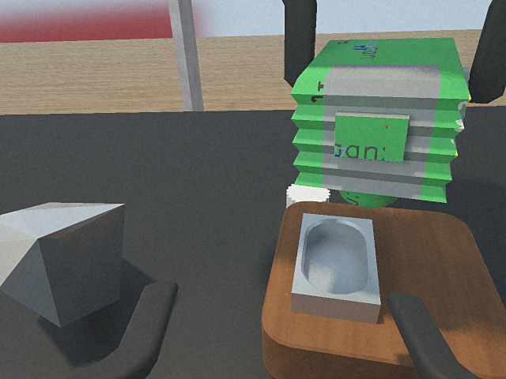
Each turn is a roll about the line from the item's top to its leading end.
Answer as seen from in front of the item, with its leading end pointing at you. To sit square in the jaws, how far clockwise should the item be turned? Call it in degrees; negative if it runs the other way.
0
